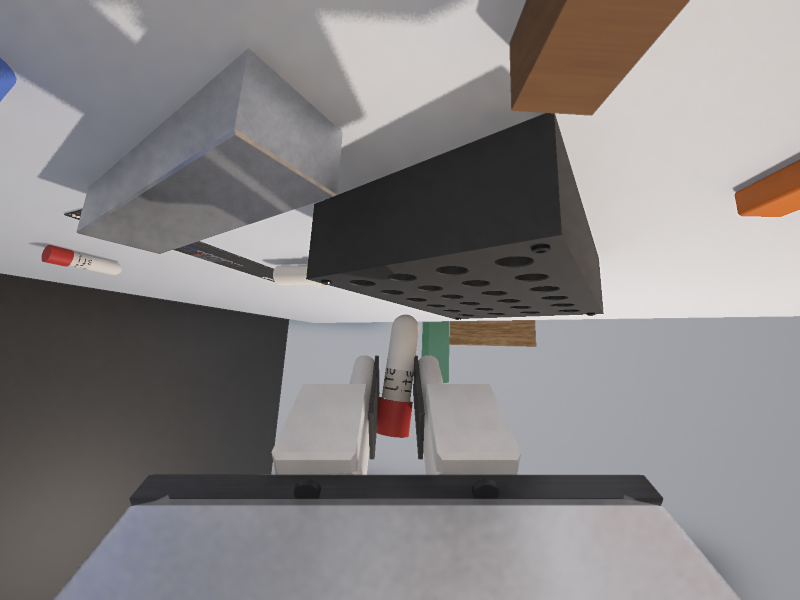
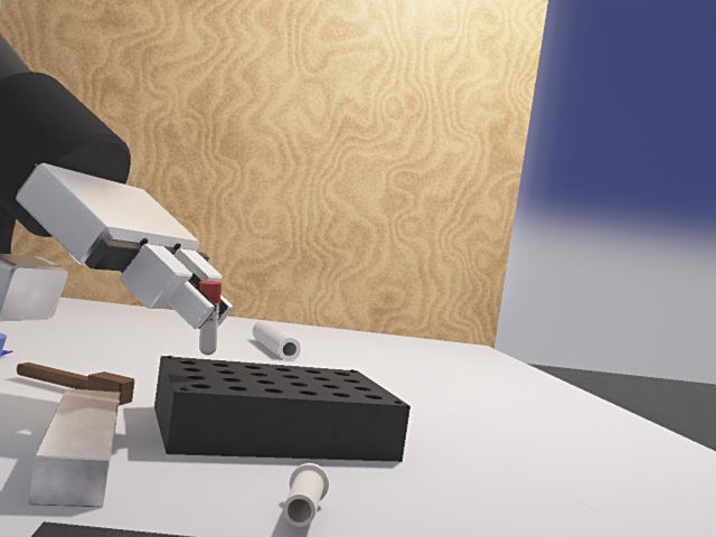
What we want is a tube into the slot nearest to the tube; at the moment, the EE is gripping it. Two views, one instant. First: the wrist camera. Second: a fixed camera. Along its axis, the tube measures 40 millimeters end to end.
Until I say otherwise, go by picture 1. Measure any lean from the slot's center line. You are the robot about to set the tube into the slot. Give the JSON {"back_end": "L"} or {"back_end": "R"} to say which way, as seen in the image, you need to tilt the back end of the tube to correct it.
{"back_end": "R"}
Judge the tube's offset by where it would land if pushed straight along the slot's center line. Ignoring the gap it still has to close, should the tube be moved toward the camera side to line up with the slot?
Yes
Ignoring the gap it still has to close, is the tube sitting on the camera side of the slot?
No
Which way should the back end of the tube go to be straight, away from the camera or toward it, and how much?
Away from the camera, 3 degrees.
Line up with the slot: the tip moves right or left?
Left
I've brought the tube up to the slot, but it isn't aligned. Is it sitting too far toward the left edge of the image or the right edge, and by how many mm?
The right edge, 2.4 mm
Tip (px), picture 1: (407, 315)
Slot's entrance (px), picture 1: (402, 277)
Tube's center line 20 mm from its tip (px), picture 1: (399, 371)
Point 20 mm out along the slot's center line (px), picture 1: (399, 333)
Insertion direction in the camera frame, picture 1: [0.05, -0.98, 0.20]
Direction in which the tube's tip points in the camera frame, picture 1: [0.14, -0.96, 0.25]
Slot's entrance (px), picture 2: (196, 377)
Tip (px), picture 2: (207, 355)
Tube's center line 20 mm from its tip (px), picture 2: (209, 319)
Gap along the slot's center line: 12.9 mm
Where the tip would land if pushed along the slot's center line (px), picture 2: (204, 378)
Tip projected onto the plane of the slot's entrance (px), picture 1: (408, 280)
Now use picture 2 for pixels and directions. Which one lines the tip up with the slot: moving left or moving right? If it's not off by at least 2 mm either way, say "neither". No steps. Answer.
Left
